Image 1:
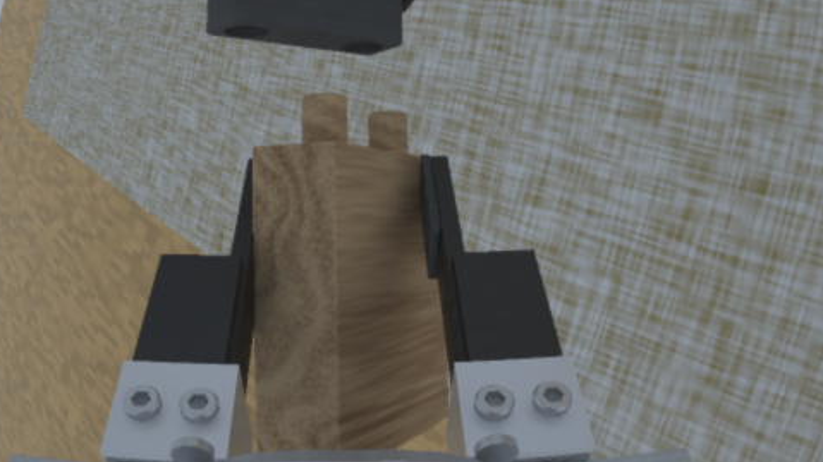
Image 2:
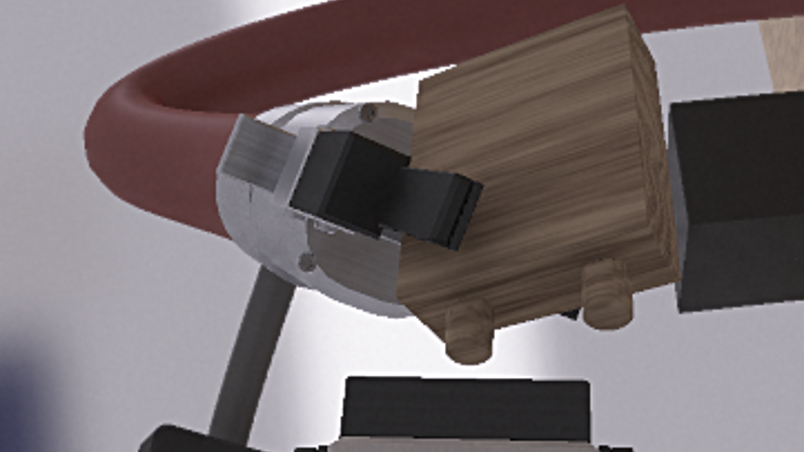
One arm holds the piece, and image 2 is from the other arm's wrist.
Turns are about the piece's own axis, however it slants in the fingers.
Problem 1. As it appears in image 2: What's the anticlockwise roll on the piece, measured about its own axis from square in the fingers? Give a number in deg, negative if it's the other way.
-29
